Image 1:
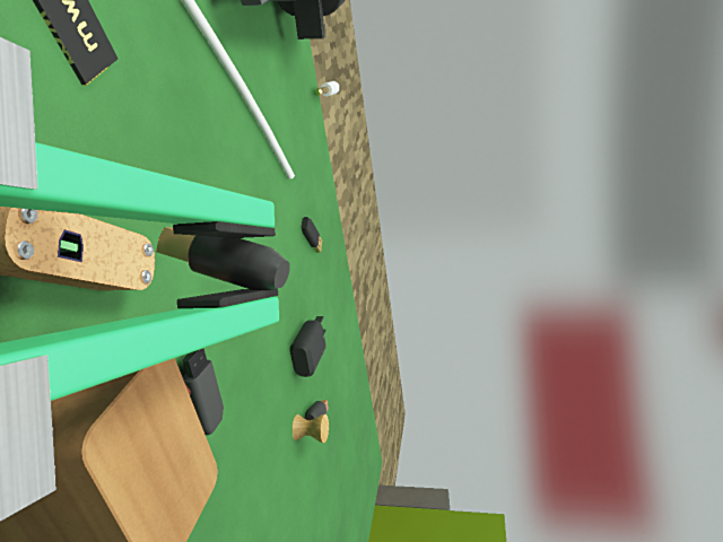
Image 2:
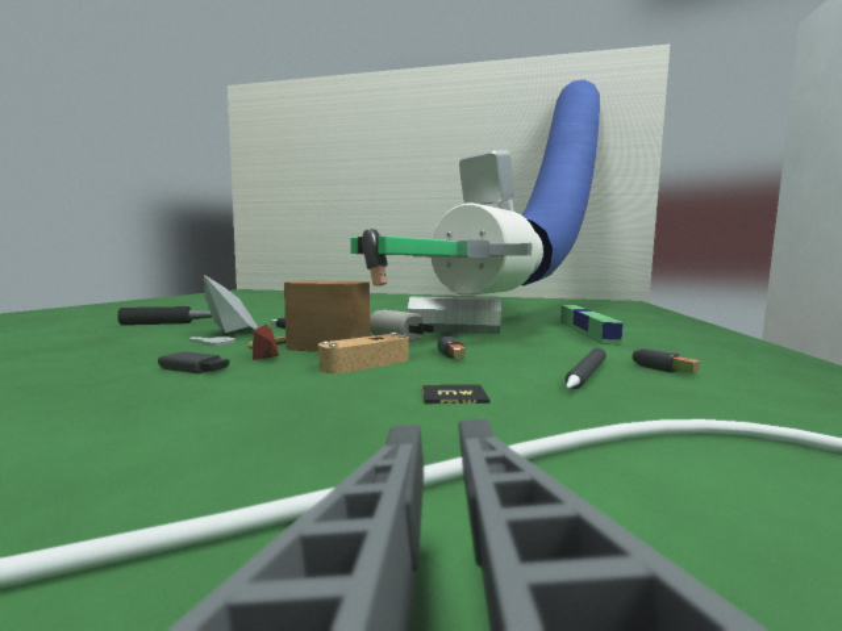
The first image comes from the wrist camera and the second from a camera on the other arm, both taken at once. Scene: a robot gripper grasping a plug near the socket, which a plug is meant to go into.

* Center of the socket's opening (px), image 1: [71, 245]
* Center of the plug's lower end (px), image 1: [166, 239]
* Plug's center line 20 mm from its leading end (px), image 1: [227, 258]
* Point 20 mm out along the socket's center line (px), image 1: [127, 242]
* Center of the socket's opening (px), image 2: [377, 338]
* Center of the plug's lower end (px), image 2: [381, 284]
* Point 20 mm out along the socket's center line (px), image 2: [377, 309]
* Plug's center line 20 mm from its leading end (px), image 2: [375, 255]
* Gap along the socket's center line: 36.0 mm
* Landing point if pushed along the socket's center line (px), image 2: [381, 338]
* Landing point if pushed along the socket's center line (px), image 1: [61, 245]
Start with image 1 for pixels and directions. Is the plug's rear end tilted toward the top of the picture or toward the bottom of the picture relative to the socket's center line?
Down
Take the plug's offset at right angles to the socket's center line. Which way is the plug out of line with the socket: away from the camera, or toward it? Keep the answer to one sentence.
It is out of line toward the camera.
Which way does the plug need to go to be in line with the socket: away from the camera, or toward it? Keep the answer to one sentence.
It needs to go away from the camera.
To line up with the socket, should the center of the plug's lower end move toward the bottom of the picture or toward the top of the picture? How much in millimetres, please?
0.2 mm down
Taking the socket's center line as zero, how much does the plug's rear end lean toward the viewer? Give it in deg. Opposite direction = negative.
+3
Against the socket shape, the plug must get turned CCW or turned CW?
CW
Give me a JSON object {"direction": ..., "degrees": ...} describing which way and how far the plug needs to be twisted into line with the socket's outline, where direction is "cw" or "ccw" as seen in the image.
{"direction": "cw", "degrees": 11}
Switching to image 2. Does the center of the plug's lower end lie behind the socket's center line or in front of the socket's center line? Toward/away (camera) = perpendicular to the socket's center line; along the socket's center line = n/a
Behind
